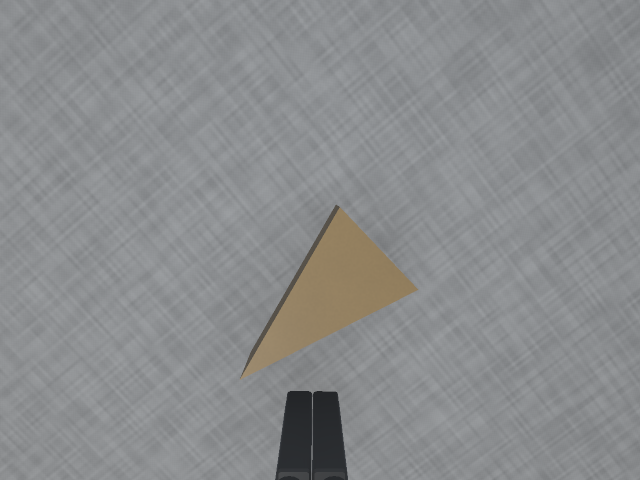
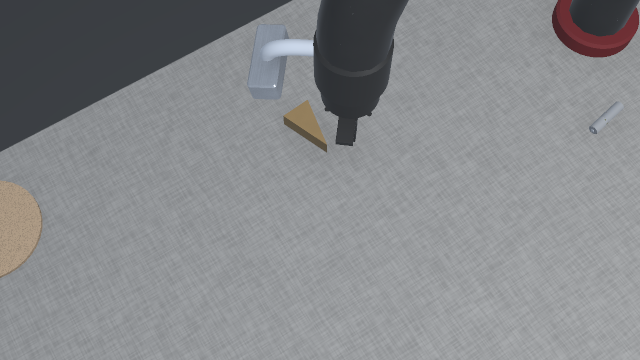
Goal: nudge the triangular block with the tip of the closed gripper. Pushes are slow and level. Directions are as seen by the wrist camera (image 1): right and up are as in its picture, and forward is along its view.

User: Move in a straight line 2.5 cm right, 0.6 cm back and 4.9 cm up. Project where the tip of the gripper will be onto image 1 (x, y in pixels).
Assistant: (394, 266)

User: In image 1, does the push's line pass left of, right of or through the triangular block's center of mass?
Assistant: Right of it

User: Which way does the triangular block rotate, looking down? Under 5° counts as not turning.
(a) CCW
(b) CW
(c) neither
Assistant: a
